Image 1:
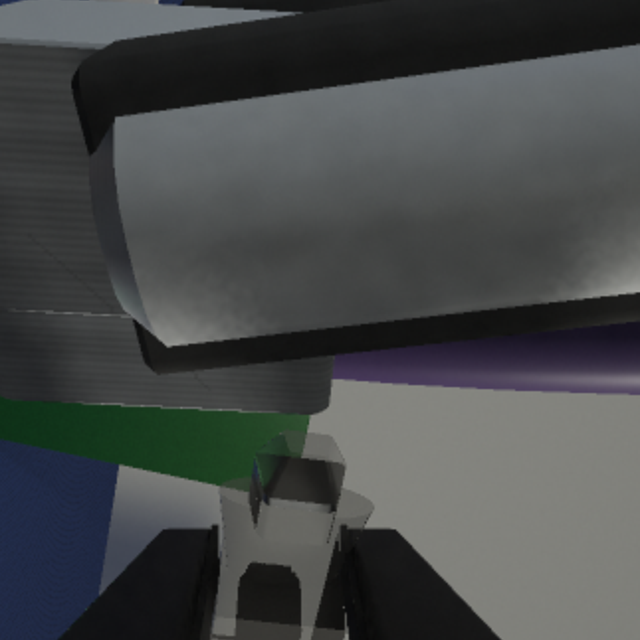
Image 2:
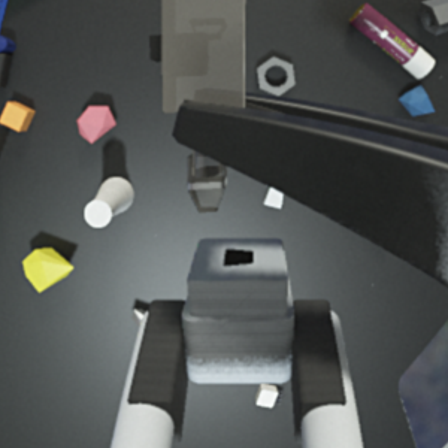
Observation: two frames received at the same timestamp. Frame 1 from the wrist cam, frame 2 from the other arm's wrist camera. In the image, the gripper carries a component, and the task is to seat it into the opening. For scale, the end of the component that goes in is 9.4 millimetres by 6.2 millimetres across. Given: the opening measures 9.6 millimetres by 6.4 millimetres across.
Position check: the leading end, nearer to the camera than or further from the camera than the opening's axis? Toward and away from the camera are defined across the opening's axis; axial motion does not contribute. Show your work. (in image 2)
Image 2: leading end at (208, 209), opening at (238, 257)
Image 1: leading end at (308, 443), opening at (180, 335)
Let g be the gap along the axis, d the offset away from image 2's camera, and s the offset to the right in image 2
s ≈ -5.6 mm
In image 2 it looks 8.6 mm out along the axis: 0.92 g + 0.4 d + 0.01 s = 8.6
In image 1 it looks 12.1 mm across the axis (right is positive): -0.98 d - 0.2 s = 12.1
Solving: g = 14.3 mm, d = -11.2 mm
Answer: Nearer
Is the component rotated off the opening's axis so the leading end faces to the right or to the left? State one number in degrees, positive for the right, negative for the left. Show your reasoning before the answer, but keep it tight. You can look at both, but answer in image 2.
Leading end at (208, 209)
30 mm back along its center line: (206, 41)
If it were straight, that would be at (204, 39)
The difference has a component of 1.7 px to the right
At about 6.06 px/mm, that's 1.7 / 6.06 = 0.3 mm
Its back end leans asin(0.3 / 30) = 1° that way, so its leading end points to the left
Answer: -1
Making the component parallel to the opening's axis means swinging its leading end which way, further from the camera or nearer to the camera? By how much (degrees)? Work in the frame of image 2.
Further, 5 deg
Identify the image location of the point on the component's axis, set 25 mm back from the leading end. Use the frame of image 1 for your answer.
(271, 617)
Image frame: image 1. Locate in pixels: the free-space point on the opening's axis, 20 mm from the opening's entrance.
(182, 518)
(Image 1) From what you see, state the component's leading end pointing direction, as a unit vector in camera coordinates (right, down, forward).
[0.15, -0.89, -0.43]
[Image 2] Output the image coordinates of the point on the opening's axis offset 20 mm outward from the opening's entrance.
(237, 165)
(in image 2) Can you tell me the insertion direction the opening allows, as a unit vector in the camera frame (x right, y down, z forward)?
[0.00, 0.86, 0.51]
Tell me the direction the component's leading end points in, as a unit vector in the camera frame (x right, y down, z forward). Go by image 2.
[0.00, 0.90, 0.43]
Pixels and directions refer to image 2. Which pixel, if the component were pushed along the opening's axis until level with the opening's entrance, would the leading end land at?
(212, 281)
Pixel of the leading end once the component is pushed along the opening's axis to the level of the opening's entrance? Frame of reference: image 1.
(320, 313)
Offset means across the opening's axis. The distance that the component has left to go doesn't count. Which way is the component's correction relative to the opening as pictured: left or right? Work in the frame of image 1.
Left
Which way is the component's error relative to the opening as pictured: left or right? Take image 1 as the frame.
Right
